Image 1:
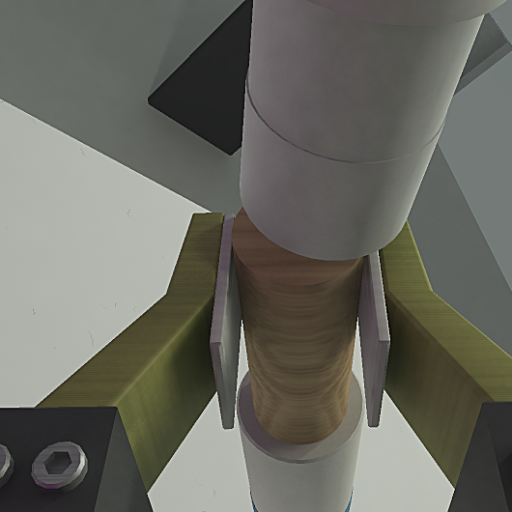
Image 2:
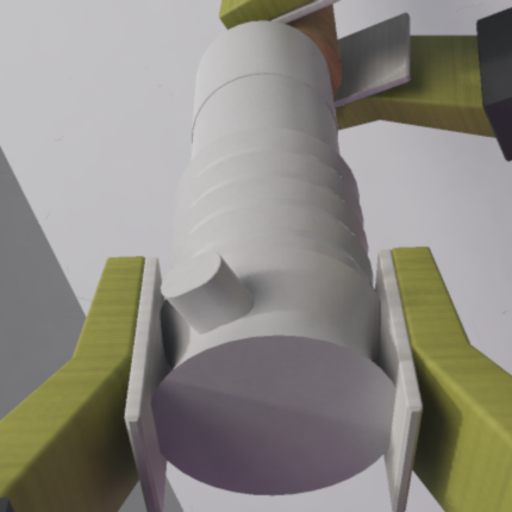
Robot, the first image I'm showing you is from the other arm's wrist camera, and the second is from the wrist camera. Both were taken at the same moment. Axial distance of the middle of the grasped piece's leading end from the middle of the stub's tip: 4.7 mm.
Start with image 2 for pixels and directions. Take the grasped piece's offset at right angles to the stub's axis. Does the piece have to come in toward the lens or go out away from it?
out
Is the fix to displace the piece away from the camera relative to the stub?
Yes
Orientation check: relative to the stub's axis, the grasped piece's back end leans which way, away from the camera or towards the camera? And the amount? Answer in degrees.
Towards, 7.8°
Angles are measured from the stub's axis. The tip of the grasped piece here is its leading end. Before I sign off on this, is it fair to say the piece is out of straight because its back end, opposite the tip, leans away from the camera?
No
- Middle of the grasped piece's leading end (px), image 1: [325, 191]
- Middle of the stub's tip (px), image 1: [299, 231]
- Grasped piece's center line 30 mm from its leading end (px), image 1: [362, 25]
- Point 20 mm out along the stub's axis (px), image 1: [298, 131]
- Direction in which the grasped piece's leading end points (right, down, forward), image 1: [-0.13, 0.57, 0.81]
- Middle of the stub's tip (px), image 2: [289, 77]
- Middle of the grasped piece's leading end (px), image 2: [263, 84]
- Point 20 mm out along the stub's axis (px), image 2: [294, 141]
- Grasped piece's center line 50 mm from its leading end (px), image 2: [268, 244]
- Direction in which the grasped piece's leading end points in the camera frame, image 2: [-0.03, -0.70, 0.71]
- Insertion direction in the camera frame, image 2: [-0.03, -0.79, 0.61]
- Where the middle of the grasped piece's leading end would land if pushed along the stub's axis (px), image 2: [262, 70]
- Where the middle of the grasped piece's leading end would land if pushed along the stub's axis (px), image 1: [324, 212]
